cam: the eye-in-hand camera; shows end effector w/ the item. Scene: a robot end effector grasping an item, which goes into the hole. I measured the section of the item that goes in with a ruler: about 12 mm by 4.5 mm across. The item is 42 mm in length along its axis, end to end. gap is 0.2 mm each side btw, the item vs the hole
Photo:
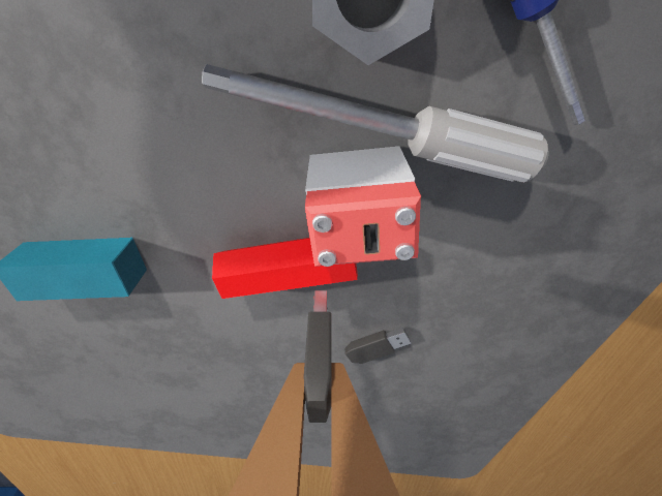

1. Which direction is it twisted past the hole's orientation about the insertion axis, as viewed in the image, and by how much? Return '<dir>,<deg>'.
clockwise,6

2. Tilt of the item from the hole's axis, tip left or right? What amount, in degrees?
0°

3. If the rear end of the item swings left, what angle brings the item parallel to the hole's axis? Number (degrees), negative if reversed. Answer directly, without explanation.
0

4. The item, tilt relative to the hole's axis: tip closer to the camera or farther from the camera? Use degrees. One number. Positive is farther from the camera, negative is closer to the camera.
0

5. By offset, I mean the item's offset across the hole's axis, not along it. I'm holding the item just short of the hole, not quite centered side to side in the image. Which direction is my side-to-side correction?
Rightward.

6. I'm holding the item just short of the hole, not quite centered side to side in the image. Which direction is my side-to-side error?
Leftward.

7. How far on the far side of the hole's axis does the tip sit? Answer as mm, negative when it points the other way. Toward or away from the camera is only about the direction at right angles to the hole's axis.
+19.2

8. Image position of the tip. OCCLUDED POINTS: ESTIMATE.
[321, 302]

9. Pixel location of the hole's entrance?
[371, 239]

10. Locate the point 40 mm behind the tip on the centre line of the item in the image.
[317, 405]

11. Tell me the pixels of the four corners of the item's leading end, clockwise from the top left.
[314, 290], [327, 290], [327, 314], [315, 314]

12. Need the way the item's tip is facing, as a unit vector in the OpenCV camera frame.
[0.00, -0.57, 0.82]

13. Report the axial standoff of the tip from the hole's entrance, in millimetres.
11.1 mm

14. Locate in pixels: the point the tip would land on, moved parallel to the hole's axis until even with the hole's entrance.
[321, 282]

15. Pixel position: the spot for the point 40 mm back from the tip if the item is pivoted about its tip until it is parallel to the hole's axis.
[317, 405]
